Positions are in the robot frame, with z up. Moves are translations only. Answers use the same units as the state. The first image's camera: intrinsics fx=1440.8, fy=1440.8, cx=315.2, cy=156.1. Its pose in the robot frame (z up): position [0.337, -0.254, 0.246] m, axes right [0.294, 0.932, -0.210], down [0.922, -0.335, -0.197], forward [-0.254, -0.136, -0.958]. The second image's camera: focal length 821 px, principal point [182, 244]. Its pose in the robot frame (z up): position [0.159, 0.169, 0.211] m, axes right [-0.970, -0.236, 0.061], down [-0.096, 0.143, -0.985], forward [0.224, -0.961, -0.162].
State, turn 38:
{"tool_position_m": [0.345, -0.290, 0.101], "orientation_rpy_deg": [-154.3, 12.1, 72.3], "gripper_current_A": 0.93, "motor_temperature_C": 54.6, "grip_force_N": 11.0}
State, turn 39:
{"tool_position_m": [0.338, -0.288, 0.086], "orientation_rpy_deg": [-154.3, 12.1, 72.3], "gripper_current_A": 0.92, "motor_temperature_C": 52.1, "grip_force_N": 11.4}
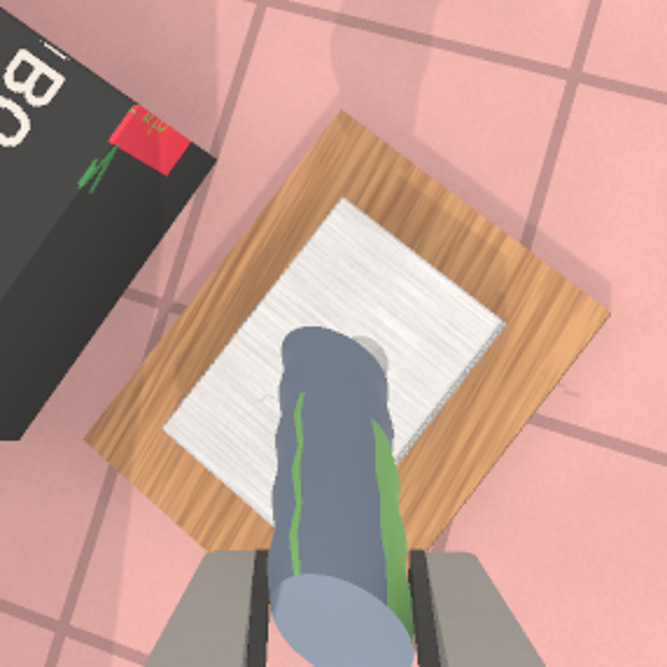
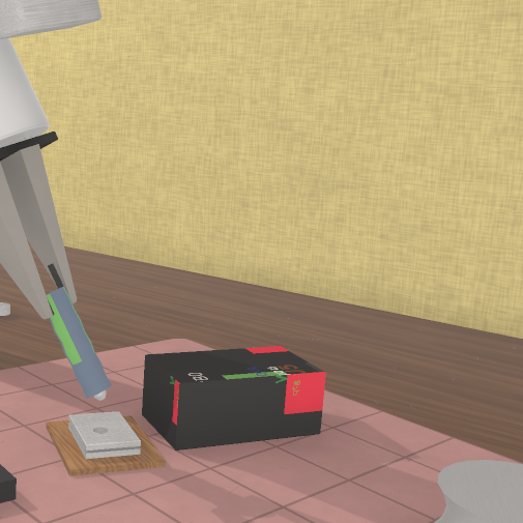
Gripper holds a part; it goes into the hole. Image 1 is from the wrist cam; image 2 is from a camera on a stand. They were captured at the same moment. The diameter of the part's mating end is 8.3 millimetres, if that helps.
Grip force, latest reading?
11.4 N
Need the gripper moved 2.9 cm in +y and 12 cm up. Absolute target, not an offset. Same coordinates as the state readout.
[0.338, -0.259, 0.206]
